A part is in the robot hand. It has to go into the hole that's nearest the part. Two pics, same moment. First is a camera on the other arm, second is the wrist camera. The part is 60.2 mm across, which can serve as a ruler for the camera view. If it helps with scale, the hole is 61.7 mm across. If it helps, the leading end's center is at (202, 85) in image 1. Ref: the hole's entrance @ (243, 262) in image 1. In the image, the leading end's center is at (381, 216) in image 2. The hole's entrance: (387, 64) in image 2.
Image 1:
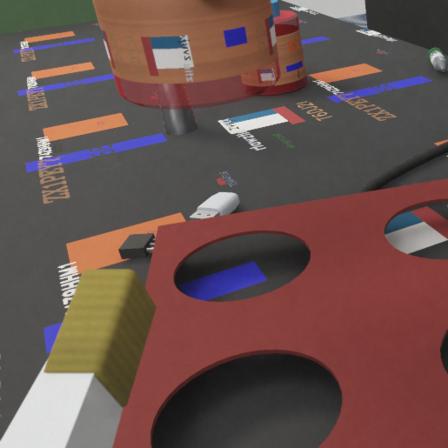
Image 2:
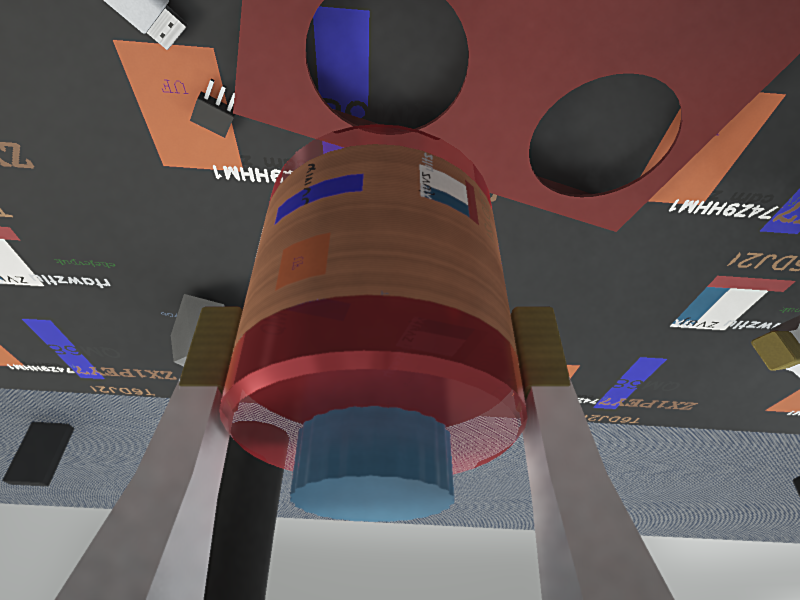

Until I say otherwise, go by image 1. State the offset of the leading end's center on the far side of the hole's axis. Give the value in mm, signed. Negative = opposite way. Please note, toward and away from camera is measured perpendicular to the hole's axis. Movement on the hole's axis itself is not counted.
-2.5
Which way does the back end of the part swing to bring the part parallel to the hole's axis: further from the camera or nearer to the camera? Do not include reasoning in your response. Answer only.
further
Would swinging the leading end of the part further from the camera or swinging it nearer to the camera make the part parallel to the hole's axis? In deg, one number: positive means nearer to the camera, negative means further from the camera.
2
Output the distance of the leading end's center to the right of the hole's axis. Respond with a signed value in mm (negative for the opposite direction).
0.9
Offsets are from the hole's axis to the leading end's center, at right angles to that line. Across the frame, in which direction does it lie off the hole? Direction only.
right
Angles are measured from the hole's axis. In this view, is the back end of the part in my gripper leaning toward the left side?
No
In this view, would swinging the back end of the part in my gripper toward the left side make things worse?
No
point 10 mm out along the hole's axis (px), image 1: (238, 243)
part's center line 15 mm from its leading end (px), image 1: (194, 45)
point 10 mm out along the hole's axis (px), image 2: (385, 78)
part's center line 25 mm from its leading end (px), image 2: (379, 286)
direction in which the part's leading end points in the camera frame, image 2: [0.00, -0.79, 0.61]
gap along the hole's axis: 81.9 mm
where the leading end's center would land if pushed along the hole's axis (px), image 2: (393, 64)
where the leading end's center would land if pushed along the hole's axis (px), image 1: (245, 264)
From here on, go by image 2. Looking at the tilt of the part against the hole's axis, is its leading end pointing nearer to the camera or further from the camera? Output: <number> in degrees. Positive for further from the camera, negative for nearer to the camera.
1
